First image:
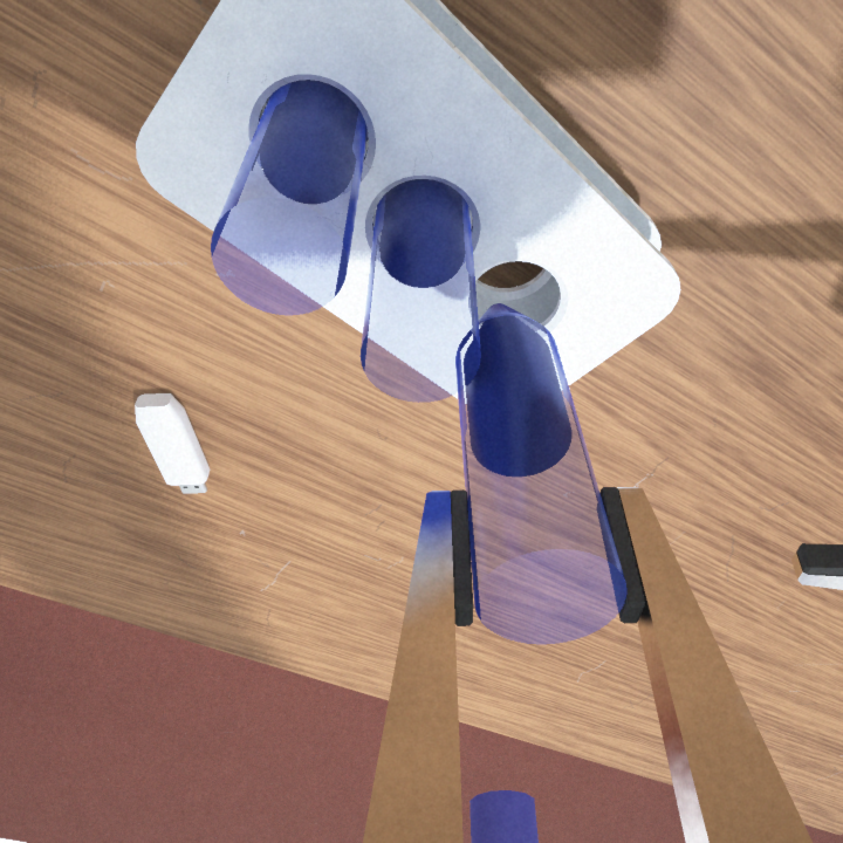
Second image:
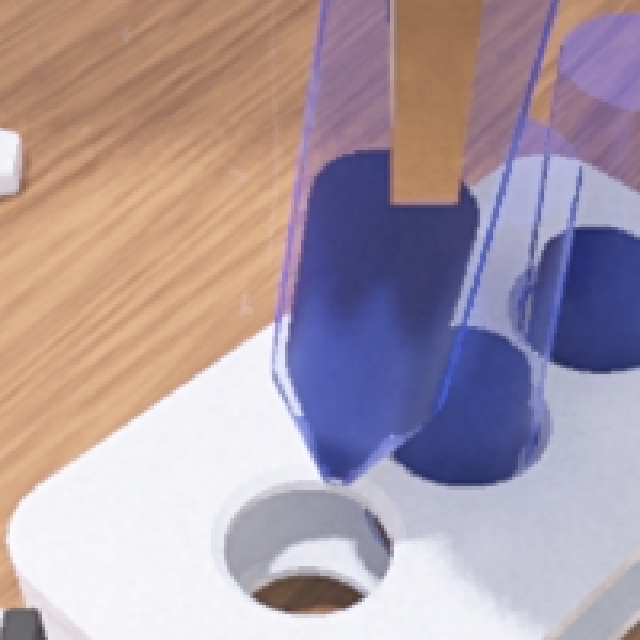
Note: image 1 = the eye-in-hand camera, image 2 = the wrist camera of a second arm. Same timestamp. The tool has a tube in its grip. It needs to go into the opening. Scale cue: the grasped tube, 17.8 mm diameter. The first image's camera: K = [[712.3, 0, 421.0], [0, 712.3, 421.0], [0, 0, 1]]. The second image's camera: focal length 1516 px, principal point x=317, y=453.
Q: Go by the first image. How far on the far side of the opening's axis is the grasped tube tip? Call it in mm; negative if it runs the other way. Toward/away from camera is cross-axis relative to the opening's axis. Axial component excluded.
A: -3.6
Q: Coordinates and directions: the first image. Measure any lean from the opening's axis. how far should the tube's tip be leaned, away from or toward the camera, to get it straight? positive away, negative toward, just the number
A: -6°
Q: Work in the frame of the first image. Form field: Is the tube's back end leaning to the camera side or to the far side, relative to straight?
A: The back end leans 6° to the camera side.
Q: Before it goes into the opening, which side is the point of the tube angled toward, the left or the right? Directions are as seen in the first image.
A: It's angled toward the left.
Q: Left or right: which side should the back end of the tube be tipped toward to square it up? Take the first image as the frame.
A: Left
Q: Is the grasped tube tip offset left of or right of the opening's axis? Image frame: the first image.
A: left
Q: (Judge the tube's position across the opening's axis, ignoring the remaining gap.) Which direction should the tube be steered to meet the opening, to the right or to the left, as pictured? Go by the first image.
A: It should be steered to the right.
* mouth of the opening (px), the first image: x=514, y=304
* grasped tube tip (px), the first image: x=498, y=313
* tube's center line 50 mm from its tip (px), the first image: x=531, y=499
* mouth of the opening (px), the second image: x=308, y=538
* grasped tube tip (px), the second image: x=338, y=470
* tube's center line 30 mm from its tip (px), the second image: x=381, y=267
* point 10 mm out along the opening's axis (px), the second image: x=309, y=479
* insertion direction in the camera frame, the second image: [-0.01, 0.65, 0.76]
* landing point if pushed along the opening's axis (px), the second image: x=336, y=510
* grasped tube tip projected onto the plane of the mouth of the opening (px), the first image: x=495, y=292
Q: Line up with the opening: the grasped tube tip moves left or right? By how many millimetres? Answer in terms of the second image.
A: left, 3.0 mm
